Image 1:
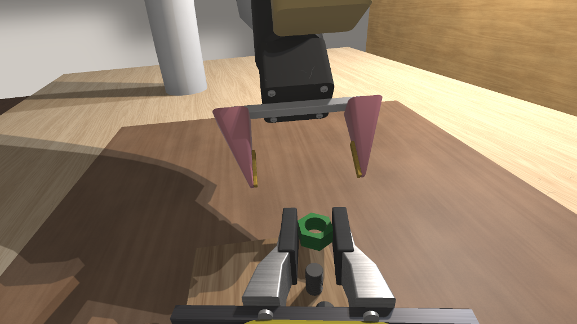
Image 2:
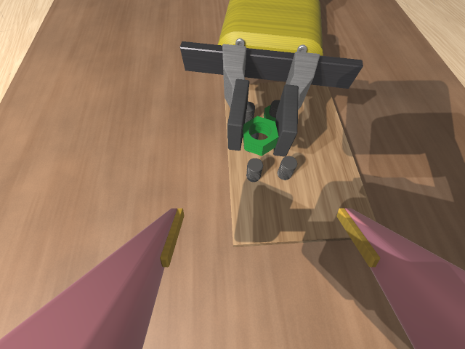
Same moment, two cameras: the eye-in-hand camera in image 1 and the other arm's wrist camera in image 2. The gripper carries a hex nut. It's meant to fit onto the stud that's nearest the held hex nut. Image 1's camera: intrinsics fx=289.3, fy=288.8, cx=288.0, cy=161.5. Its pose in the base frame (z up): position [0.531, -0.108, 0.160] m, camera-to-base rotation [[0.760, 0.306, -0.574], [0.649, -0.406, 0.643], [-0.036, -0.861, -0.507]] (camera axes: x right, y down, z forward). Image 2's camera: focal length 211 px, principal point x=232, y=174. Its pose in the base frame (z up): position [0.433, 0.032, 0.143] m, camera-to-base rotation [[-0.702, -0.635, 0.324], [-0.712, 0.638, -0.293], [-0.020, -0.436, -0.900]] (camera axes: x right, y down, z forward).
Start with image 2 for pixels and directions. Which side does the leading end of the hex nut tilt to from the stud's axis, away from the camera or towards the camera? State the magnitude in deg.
1° towards
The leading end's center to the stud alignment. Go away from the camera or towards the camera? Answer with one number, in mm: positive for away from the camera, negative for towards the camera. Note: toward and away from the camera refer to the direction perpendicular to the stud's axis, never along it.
-0.2
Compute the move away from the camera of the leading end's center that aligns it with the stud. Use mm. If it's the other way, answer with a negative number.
-0.2
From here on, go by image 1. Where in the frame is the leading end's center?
x=314, y=237
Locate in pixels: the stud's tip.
x=314, y=269
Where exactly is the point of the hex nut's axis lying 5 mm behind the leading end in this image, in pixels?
x=315, y=230
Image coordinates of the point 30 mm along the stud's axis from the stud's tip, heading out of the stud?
x=314, y=229
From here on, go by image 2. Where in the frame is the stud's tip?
x=255, y=164
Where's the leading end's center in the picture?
x=259, y=141
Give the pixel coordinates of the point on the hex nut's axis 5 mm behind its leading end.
x=259, y=135
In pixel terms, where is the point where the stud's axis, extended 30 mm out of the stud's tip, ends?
x=260, y=135
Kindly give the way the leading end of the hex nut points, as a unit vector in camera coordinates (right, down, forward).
[0.05, 0.46, 0.89]
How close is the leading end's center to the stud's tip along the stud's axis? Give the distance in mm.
24.5 mm
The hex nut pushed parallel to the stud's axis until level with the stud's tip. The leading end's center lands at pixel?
x=255, y=164
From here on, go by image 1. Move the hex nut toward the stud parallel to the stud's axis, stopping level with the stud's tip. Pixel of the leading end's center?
x=314, y=269
